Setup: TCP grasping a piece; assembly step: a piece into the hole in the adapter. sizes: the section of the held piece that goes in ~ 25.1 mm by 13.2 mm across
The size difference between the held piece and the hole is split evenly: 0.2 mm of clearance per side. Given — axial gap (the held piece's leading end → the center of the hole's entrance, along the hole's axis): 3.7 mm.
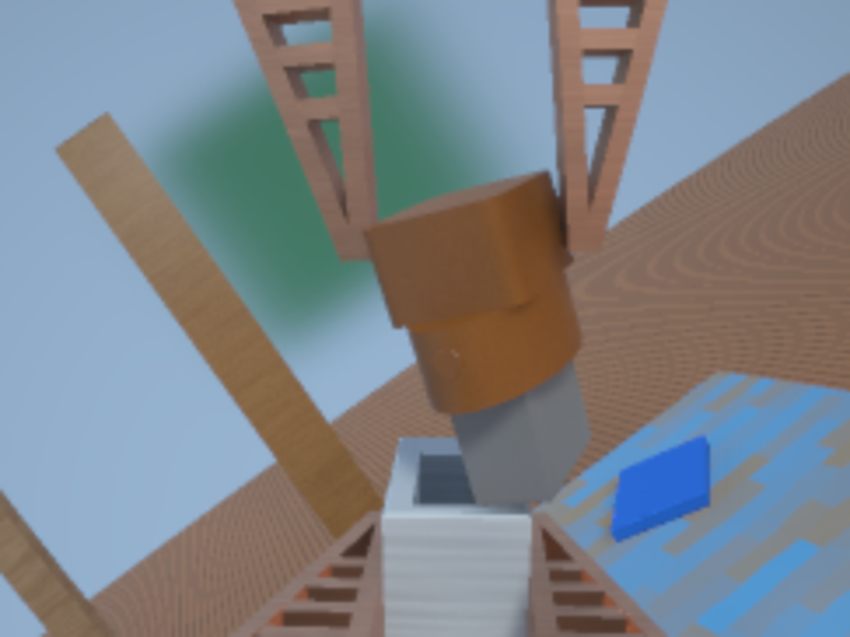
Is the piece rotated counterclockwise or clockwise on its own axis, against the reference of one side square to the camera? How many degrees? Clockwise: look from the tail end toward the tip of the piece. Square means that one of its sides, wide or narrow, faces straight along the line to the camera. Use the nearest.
clockwise, 24 deg

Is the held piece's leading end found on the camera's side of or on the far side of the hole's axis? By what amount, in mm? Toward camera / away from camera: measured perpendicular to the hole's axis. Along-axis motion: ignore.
camera's side, 5.8 mm

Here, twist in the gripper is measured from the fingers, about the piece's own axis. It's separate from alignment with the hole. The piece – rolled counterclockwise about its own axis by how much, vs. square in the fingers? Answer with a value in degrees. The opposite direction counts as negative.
-22

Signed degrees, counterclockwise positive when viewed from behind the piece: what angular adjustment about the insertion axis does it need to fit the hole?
+22

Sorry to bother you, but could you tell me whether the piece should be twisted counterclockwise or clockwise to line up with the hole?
Counterclockwise

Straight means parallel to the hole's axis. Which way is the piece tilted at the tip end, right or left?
Right

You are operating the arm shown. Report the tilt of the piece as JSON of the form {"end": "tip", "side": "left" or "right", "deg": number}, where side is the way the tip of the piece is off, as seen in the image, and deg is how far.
{"end": "tip", "side": "right", "deg": 16}
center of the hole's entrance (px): (454, 478)
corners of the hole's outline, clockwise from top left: (420, 454), (490, 454), (493, 506), (412, 504)
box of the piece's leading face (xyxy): [480, 441, 589, 507]
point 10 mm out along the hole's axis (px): (454, 425)
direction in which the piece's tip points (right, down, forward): [0.31, 0.88, 0.37]
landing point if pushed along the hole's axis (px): (537, 492)
